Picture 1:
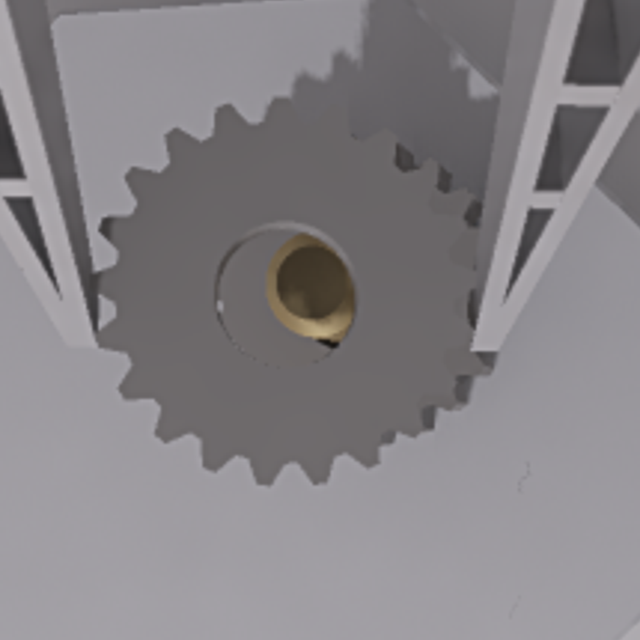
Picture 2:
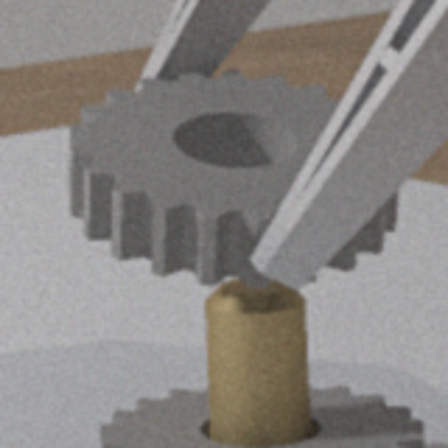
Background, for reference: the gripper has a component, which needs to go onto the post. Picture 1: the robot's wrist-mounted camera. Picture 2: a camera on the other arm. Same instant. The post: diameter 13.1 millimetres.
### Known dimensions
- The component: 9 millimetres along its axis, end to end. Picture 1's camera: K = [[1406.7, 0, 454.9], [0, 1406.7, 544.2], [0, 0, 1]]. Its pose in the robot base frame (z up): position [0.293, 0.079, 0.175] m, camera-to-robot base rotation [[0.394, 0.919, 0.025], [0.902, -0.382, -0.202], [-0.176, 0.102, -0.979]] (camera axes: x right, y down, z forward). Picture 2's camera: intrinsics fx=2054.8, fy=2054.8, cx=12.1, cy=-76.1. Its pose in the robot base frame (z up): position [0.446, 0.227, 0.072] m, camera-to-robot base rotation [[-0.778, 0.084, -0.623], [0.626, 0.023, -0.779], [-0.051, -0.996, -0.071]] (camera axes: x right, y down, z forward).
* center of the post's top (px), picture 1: (311, 282)
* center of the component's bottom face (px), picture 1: (286, 299)
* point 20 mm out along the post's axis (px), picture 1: (260, 268)
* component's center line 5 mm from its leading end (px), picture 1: (286, 296)
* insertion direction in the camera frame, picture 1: [0.18, -0.10, 0.98]
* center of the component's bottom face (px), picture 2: (231, 204)
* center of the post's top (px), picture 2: (254, 285)
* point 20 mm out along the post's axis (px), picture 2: (247, 131)
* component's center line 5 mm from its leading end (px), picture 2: (233, 169)
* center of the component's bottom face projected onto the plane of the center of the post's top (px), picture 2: (235, 287)
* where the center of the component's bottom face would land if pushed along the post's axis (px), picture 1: (312, 305)
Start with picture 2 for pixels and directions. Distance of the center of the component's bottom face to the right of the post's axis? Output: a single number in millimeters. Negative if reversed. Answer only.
-2
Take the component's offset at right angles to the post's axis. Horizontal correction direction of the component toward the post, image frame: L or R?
R
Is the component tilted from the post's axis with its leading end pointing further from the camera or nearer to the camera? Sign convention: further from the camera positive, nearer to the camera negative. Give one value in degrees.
16
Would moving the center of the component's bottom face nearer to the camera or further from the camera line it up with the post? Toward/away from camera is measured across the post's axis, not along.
further
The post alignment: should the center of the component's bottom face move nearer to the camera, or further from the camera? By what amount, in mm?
1 mm further
